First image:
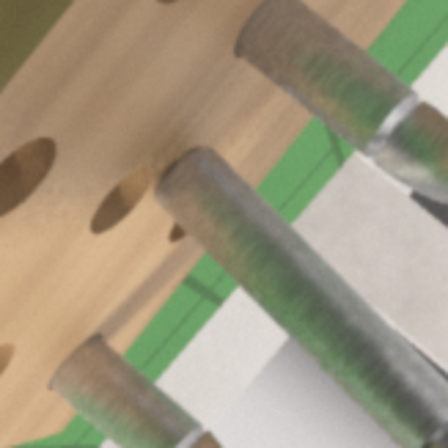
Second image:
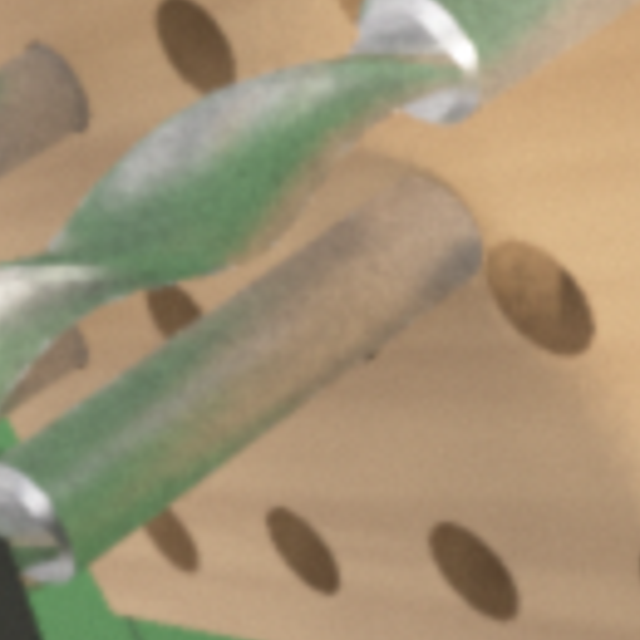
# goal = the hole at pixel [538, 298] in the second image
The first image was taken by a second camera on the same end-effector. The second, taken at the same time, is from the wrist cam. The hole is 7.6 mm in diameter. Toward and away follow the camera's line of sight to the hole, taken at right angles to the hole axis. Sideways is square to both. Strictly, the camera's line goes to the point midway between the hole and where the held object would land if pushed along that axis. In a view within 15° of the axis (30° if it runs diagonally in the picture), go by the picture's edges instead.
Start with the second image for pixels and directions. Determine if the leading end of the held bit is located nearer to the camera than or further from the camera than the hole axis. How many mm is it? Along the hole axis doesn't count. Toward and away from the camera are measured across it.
Further, 2.6 mm
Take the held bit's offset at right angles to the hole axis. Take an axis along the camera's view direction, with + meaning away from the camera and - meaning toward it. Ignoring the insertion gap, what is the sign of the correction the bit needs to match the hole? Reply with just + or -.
-
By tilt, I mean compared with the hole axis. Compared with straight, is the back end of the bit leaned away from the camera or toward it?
Toward the camera
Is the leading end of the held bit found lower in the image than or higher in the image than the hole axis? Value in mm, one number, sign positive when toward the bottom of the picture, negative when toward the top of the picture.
-6.5
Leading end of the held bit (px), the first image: [178, 169]
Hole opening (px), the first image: [122, 200]
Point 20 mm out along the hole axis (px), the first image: [297, 346]
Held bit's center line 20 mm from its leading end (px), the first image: [332, 323]
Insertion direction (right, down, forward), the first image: [-0.78, -0.62, 0.11]
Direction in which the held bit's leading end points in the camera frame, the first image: [-0.71, -0.70, 0.09]
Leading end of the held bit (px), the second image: [440, 225]
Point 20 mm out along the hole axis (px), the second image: [283, 485]
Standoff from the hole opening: 0.4 mm
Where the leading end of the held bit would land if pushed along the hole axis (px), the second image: [445, 221]
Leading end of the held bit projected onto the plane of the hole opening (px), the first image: [175, 166]
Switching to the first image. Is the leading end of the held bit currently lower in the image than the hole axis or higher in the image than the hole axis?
Higher
